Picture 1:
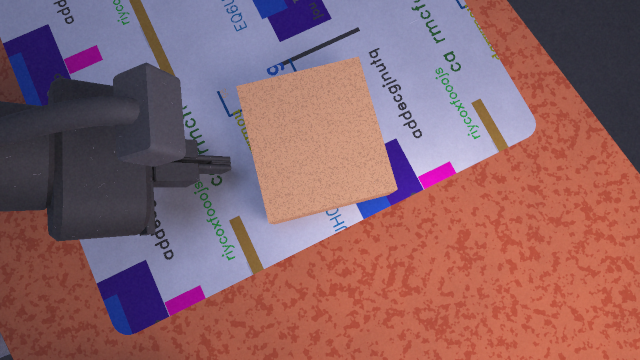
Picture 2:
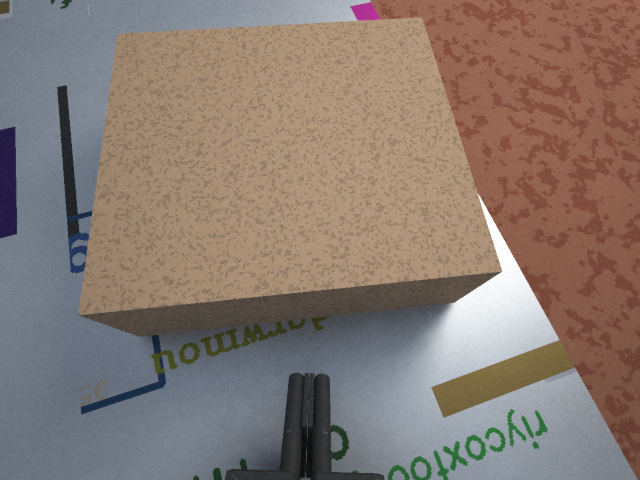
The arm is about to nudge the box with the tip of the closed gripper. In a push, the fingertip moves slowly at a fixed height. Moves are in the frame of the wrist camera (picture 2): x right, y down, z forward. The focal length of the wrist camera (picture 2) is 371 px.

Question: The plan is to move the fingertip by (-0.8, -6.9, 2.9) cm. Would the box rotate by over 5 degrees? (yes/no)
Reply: no
